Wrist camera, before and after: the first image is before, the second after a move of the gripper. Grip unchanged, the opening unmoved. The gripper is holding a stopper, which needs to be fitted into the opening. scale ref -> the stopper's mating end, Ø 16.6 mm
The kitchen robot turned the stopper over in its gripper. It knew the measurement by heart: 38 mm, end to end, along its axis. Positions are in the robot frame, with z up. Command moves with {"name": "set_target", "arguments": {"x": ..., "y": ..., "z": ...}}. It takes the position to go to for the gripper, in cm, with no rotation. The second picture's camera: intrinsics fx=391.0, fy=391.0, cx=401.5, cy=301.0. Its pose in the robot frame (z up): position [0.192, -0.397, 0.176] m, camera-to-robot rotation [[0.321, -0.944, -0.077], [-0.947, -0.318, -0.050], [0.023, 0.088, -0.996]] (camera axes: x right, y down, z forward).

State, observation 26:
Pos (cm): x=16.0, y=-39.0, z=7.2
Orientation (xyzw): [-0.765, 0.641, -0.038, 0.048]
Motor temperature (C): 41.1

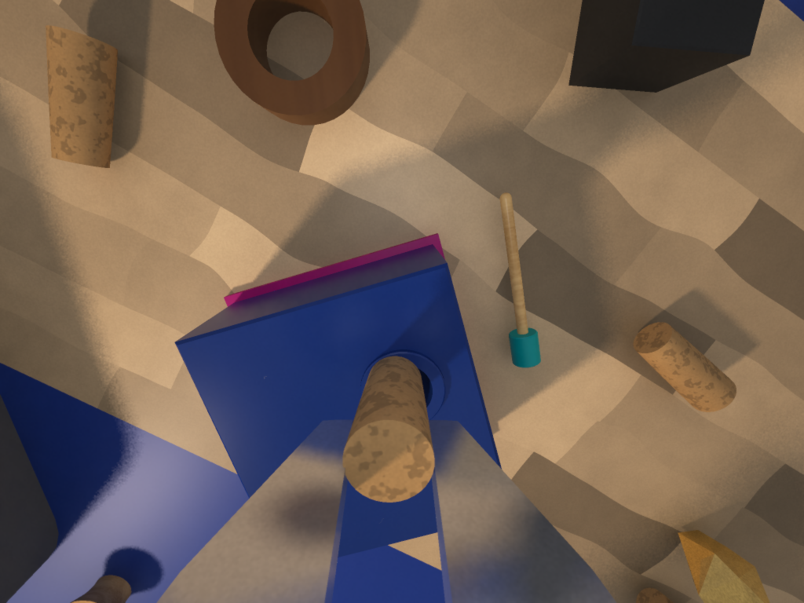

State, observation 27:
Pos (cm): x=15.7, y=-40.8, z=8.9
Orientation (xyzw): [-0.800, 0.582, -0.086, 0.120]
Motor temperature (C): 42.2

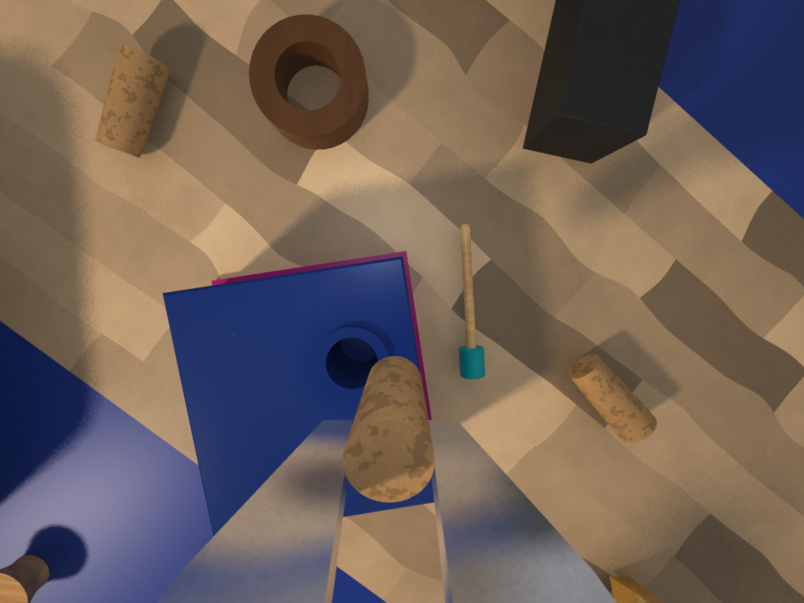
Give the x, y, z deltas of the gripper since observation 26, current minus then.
x=-0.3, y=-1.8, z=1.7
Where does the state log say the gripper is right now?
x=15.7, y=-40.8, z=8.9
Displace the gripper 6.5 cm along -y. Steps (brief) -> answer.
Now at x=15.7, y=-40.8, z=8.9
Move by x=0.0, y=-6.5, z=0.0
x: 15.7 + 0.0 = 15.7
y: -40.8 - 6.5 = -47.3
z: 8.9 + 0.0 = 8.9
Answer: {"name": "set_target", "arguments": {"x": 15.7, "y": -47.3, "z": 8.9}}
